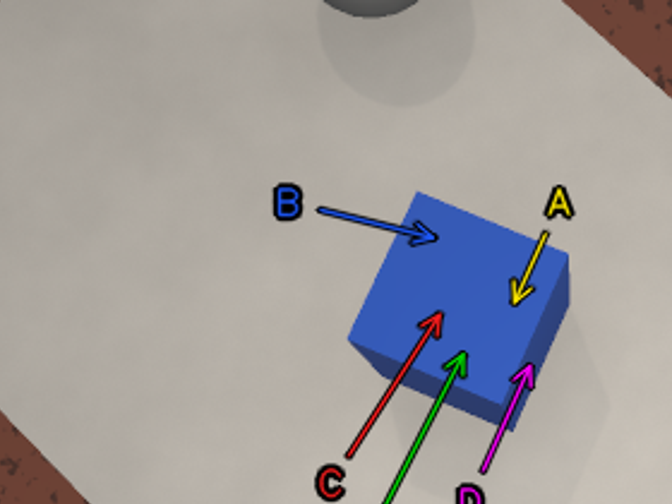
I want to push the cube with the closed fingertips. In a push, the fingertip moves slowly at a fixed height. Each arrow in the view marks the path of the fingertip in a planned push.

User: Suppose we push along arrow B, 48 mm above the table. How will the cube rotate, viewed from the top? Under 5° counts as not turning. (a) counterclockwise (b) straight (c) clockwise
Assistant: c
